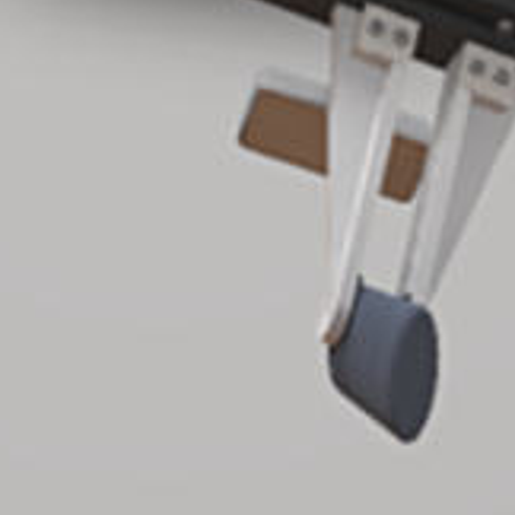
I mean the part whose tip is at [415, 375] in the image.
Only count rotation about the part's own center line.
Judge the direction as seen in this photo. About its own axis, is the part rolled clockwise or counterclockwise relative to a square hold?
Counterclockwise

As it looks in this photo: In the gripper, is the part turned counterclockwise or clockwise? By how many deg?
Counterclockwise, 12 degrees
